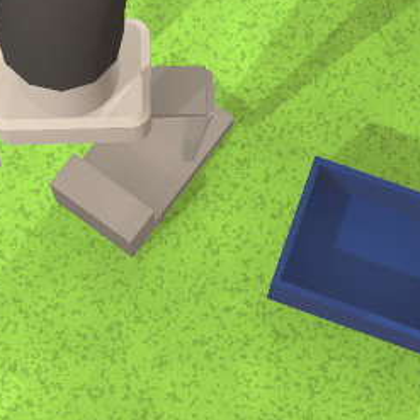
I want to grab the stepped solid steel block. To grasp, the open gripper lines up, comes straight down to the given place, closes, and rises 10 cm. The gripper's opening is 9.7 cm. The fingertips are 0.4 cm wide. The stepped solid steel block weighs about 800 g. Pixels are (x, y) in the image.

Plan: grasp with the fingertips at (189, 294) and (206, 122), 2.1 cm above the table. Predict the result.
The fingers miss it, and close on air.
